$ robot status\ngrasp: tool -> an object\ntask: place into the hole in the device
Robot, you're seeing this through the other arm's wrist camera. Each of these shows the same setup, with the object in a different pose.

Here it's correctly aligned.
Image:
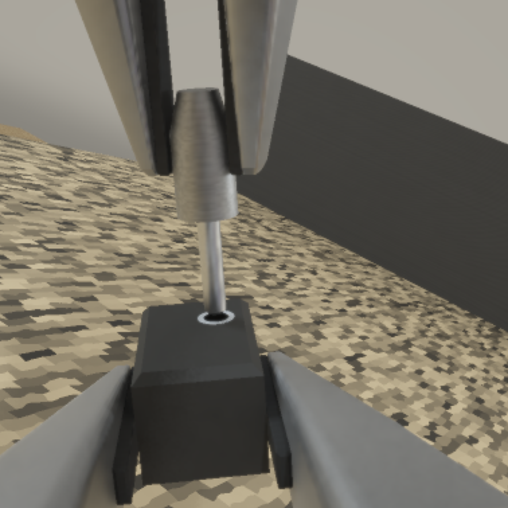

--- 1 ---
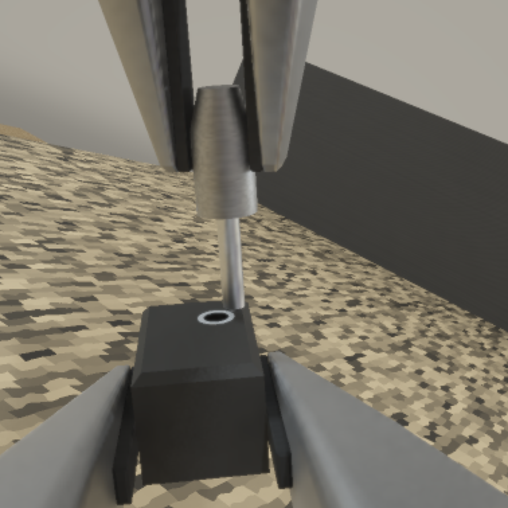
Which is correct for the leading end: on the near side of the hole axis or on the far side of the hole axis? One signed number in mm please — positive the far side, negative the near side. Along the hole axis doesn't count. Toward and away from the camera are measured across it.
0
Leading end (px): (234, 308)

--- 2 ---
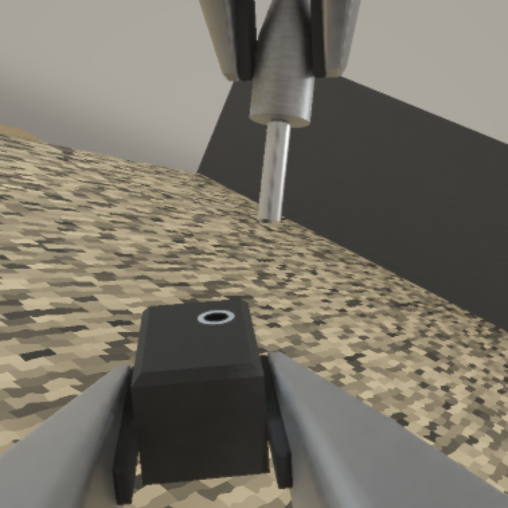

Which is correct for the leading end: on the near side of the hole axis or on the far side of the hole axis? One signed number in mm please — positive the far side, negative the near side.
-1
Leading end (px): (268, 224)

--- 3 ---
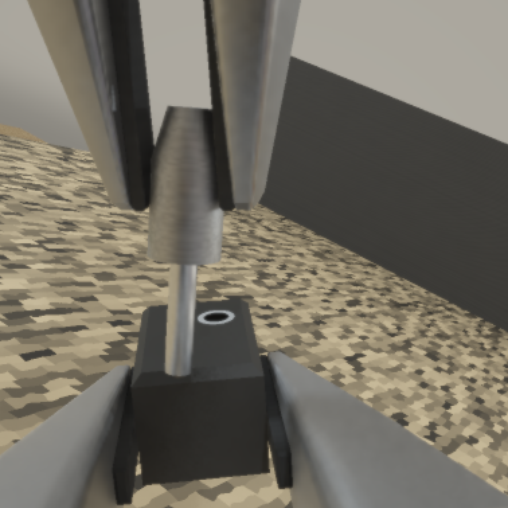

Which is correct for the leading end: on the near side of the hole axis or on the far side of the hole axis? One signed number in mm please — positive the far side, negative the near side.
-24
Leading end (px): (177, 375)

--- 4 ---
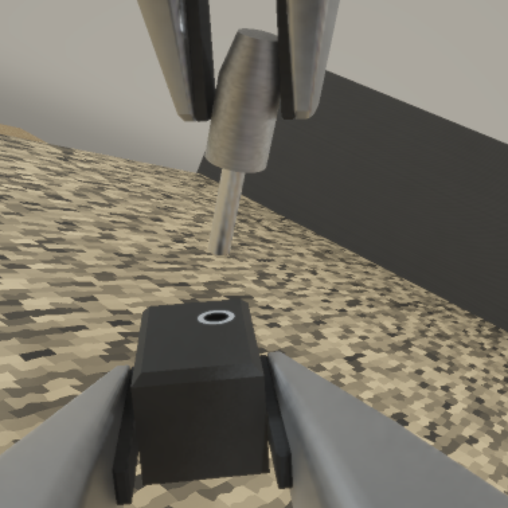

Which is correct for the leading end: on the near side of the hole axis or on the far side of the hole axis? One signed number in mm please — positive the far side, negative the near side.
+4
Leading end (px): (218, 253)

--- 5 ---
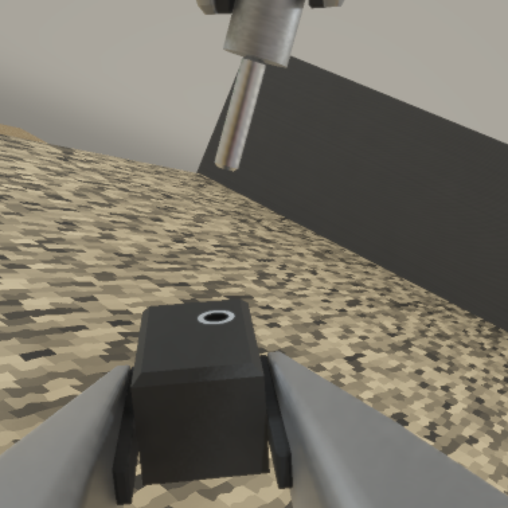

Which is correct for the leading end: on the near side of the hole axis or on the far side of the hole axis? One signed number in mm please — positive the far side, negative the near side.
-5
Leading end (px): (225, 168)

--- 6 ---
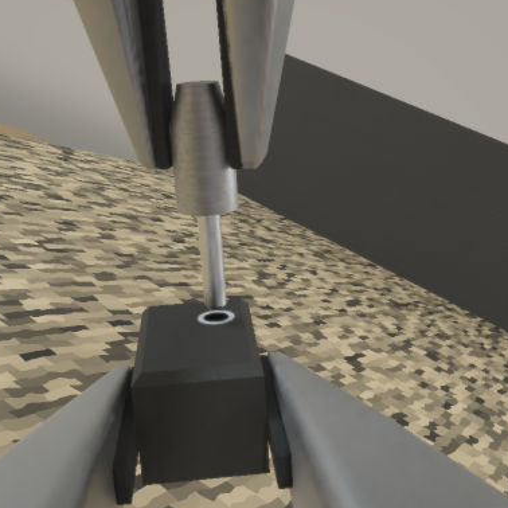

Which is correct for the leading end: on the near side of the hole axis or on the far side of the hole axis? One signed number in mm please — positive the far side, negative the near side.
0
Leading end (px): (215, 306)

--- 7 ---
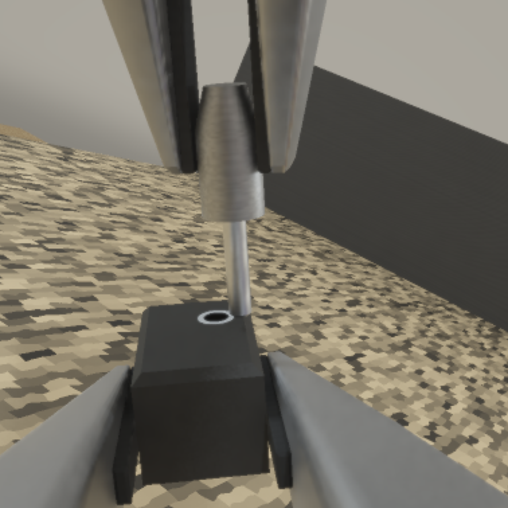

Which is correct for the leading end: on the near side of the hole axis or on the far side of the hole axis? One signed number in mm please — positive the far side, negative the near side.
-5
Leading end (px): (240, 314)
